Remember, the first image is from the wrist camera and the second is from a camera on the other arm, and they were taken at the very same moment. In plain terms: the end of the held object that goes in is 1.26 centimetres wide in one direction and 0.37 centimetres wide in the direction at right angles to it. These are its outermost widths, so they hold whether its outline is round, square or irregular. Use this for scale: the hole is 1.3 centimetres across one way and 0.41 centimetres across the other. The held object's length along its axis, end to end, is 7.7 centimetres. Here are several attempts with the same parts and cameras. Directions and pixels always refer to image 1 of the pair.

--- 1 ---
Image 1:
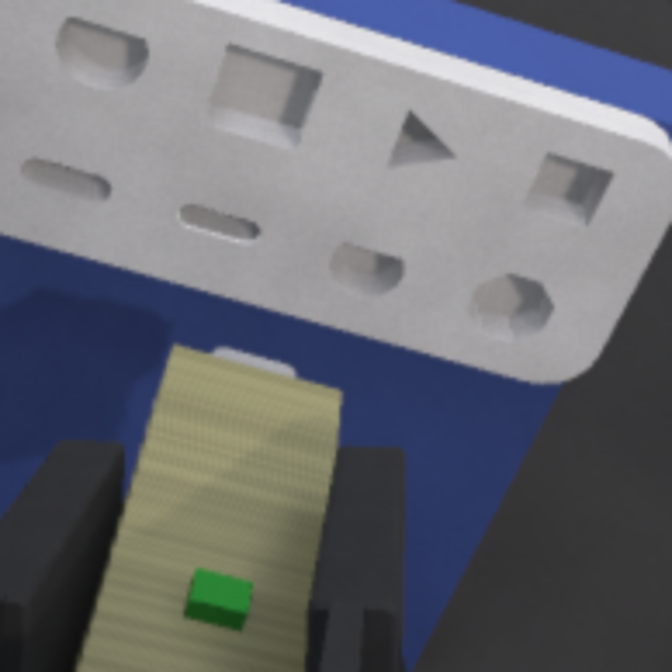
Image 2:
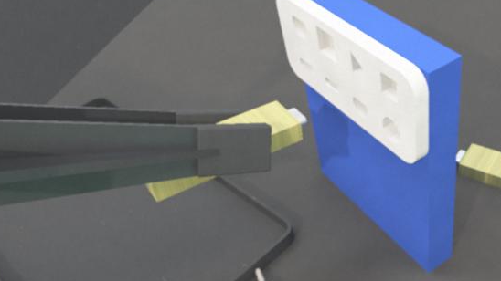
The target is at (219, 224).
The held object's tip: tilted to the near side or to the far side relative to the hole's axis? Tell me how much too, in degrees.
far side, 5.4°
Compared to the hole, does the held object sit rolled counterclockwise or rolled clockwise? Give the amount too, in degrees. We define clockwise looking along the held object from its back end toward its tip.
0.0°
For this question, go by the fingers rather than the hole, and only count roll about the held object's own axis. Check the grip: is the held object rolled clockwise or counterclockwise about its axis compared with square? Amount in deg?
clockwise, 18.5°
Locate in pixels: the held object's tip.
(253, 366)

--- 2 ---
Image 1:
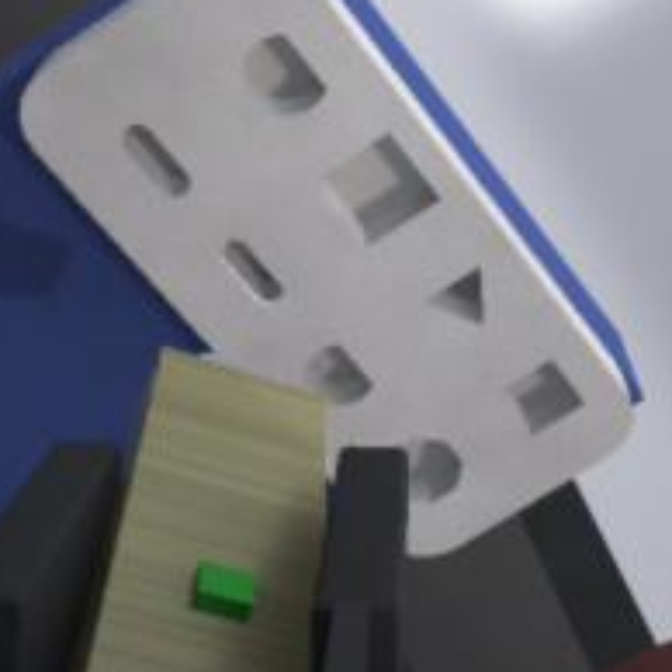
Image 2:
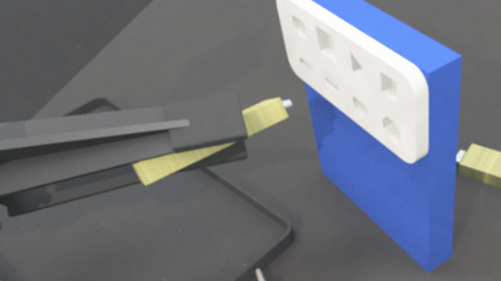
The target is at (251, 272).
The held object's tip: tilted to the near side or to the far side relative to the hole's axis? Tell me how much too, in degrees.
far side, 0.9°
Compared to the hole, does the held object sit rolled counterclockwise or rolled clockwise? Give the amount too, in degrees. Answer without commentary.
counterclockwise, 32.7°
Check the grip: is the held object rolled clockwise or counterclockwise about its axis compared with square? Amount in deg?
clockwise, 22.3°
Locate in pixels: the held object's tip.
(236, 372)

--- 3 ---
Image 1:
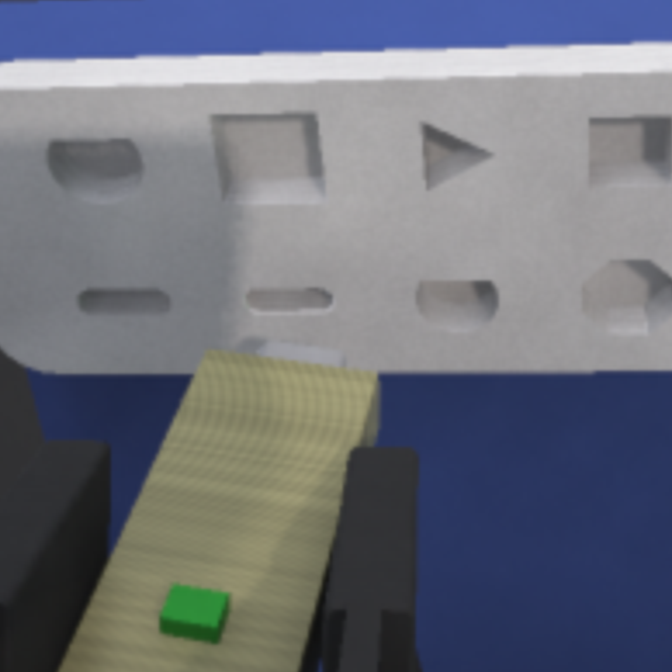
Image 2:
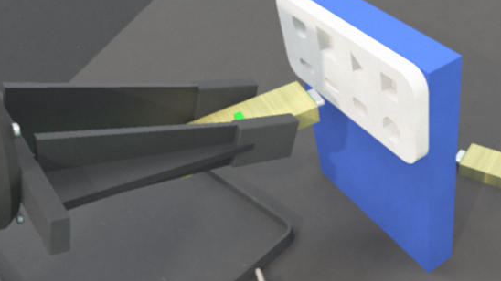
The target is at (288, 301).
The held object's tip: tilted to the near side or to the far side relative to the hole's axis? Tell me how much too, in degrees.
near side, 1.5°
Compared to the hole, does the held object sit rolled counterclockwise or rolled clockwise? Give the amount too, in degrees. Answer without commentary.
clockwise, 4.5°
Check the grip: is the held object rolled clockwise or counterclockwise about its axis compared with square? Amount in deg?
0.0°
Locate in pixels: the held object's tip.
(304, 355)

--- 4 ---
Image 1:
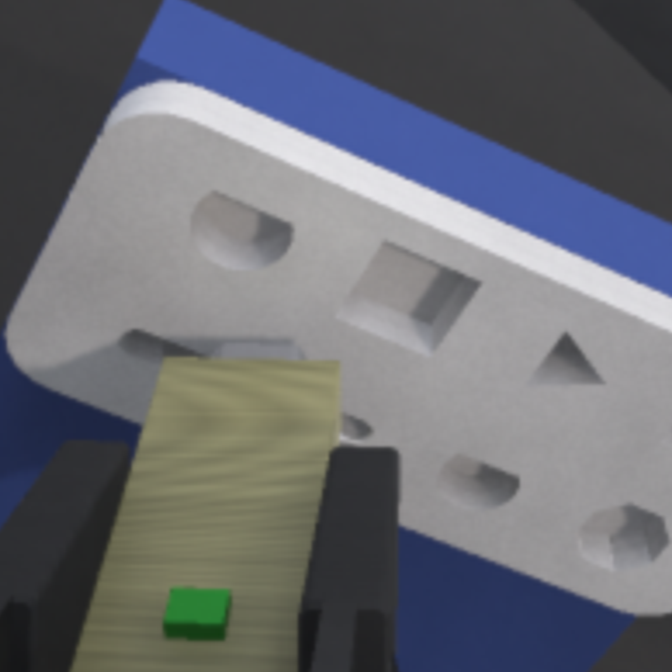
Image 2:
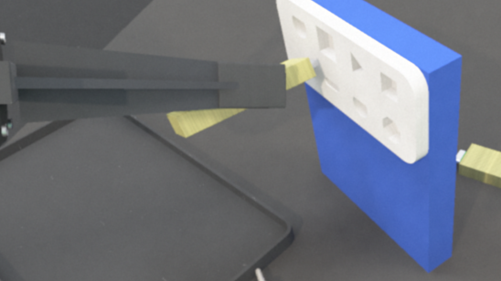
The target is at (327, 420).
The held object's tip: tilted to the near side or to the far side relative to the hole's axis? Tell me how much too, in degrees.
0.0°
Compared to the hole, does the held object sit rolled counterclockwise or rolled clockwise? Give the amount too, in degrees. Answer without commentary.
counterclockwise, 27.2°
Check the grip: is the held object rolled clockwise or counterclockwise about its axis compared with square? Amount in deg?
0.0°
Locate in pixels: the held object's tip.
(260, 353)

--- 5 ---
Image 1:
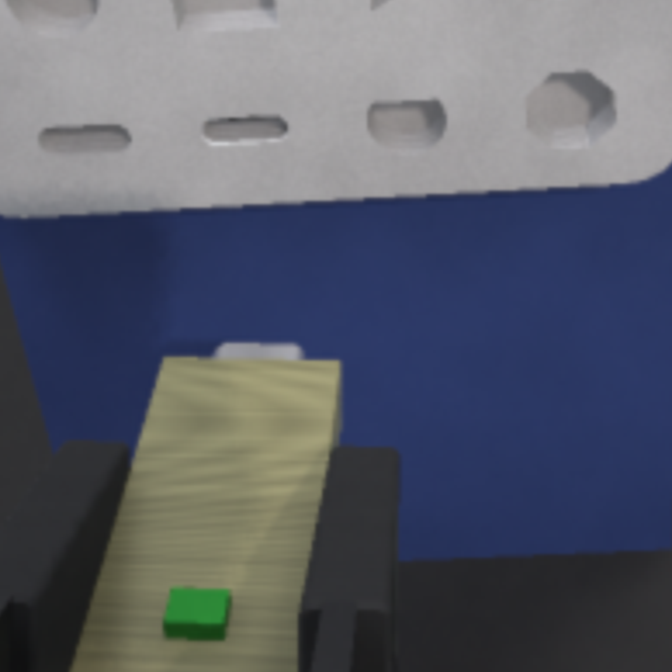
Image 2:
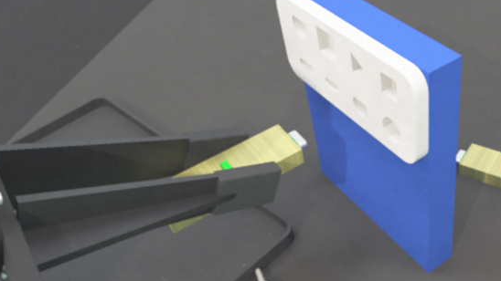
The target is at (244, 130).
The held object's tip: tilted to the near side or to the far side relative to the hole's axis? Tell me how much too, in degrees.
0.0°
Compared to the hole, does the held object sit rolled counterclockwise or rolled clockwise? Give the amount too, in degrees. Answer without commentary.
clockwise, 5.2°
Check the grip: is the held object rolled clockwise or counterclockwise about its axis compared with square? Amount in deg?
0.0°
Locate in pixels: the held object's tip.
(260, 353)
